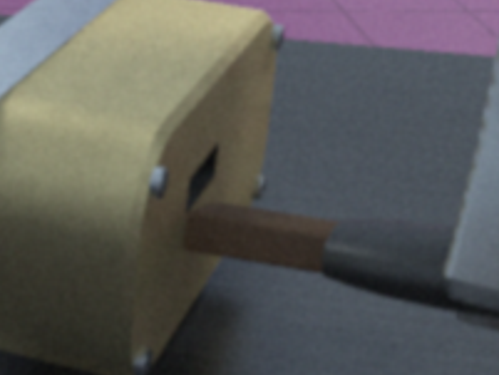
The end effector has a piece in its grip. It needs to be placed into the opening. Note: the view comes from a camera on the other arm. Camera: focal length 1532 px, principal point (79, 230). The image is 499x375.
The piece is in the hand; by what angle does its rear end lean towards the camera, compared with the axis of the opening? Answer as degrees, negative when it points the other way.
+1
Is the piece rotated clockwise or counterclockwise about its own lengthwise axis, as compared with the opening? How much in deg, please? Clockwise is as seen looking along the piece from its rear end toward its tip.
17 degrees clockwise
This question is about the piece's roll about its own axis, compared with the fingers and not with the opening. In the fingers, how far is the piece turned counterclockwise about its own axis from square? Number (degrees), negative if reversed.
+16
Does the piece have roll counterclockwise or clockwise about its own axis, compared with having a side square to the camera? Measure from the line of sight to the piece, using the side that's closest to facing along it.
Counterclockwise
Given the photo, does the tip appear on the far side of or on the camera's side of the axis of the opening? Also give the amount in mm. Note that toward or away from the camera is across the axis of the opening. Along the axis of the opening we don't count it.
1 mm to the camera's side
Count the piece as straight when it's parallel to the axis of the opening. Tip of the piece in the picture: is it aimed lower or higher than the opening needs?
lower
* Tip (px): (198, 224)
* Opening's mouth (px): (202, 177)
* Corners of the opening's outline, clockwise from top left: (219, 139), (215, 175), (185, 216), (188, 179)
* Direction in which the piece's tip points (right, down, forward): [-0.94, -0.16, 0.31]
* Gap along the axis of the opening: 1 mm
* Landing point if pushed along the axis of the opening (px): (191, 223)
